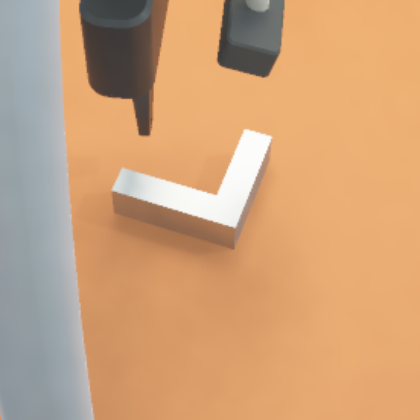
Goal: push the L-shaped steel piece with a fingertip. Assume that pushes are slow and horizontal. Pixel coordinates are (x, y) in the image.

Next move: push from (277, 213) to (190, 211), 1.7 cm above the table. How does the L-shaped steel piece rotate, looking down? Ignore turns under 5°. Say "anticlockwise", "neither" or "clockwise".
clockwise

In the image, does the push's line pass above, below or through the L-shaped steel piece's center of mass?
Below it

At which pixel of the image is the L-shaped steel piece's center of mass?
(205, 195)

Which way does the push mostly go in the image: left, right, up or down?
left
